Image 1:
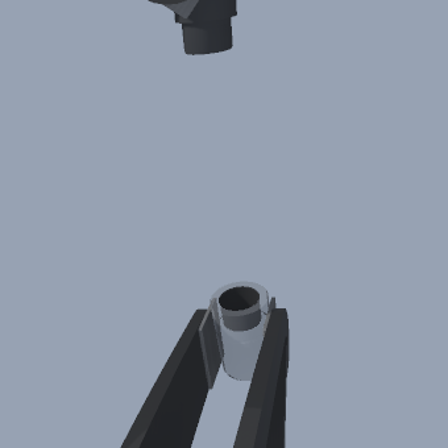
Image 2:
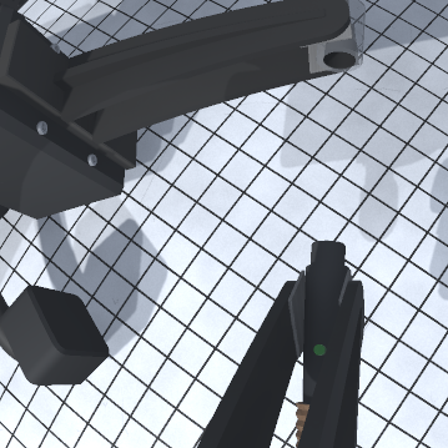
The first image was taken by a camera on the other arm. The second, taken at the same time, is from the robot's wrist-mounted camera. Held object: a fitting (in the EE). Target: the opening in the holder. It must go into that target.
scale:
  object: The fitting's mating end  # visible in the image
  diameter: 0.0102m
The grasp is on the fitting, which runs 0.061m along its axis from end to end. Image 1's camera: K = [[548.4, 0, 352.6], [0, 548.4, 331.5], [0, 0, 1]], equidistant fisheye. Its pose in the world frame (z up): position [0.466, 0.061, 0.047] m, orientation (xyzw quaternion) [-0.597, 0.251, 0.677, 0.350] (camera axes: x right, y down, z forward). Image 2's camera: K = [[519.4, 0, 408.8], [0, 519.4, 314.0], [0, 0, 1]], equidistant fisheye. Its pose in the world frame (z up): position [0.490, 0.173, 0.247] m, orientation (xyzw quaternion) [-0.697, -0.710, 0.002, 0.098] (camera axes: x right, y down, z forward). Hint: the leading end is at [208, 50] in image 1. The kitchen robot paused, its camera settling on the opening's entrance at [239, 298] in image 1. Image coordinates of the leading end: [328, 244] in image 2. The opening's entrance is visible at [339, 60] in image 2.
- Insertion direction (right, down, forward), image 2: [0.01, -1.00, 0.10]
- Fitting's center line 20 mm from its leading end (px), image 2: [326, 311]
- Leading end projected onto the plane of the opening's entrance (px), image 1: [239, 298]
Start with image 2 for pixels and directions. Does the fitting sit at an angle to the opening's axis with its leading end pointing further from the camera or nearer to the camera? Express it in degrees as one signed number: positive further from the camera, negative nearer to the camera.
0
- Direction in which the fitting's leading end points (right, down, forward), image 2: [0.01, -1.00, 0.10]
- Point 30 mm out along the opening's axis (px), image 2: [333, 138]
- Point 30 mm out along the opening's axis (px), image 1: [224, 194]
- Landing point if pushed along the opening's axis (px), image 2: [339, 60]
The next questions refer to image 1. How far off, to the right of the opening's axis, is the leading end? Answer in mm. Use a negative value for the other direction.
0.0
